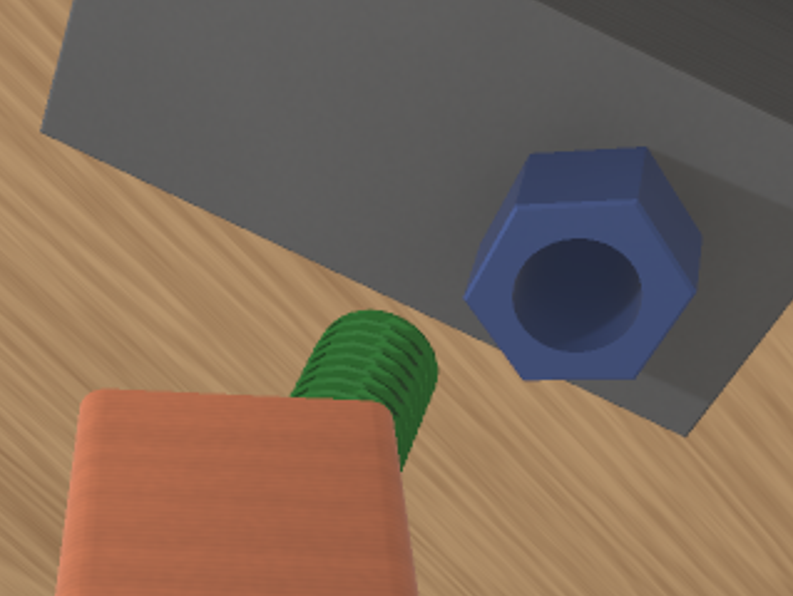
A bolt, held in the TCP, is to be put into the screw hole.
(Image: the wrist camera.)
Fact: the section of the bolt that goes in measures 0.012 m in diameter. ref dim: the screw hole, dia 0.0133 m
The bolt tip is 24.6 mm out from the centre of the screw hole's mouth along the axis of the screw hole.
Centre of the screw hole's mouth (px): (576, 297)
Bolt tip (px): (377, 362)
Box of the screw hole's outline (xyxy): [512, 238, 641, 352]
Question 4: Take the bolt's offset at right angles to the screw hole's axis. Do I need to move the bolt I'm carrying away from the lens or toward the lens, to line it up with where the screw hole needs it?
I need to move it away from the lens.
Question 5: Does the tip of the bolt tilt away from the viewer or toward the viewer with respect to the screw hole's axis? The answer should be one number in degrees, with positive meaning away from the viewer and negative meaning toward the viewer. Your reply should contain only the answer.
-1
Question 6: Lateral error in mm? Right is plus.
-17.0 mm
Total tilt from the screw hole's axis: 3°
